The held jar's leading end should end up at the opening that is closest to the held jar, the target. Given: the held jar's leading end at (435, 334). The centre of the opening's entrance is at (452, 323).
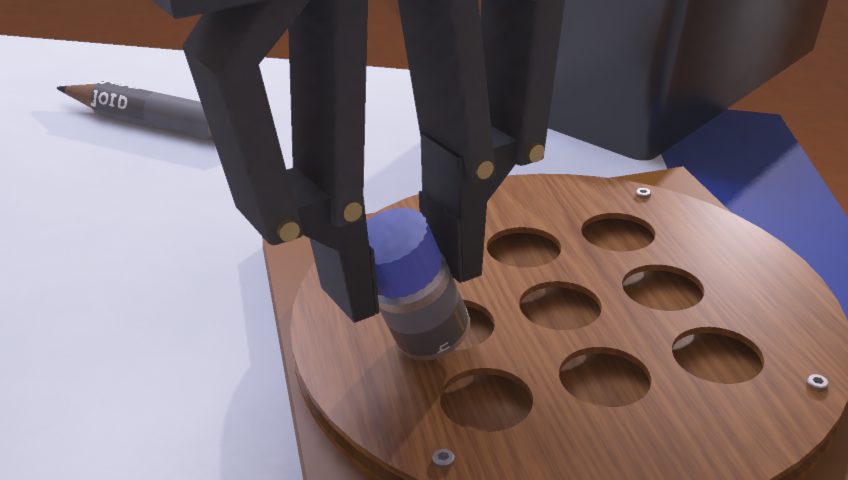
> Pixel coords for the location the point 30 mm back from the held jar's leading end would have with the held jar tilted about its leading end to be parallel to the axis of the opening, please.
(432, 240)
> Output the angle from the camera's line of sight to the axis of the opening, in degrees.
52°
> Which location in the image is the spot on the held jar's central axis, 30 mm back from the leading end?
(399, 257)
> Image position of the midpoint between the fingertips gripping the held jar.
(401, 280)
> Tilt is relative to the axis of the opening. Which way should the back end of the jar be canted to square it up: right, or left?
It should be canted right.
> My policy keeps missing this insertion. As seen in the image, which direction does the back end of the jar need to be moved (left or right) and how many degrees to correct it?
Right, 16 degrees
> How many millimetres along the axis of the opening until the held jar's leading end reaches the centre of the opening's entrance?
2.8 mm
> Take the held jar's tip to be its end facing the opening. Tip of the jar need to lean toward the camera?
Yes
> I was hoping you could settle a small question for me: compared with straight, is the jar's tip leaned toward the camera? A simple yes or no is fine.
No
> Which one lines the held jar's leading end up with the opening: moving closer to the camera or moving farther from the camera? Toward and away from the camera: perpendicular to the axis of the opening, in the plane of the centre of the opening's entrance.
farther
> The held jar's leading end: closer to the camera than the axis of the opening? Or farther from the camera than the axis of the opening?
closer
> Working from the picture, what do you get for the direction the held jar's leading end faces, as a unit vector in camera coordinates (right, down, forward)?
[0.31, 0.70, 0.64]
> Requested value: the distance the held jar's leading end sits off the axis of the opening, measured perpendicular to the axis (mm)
9.6 mm
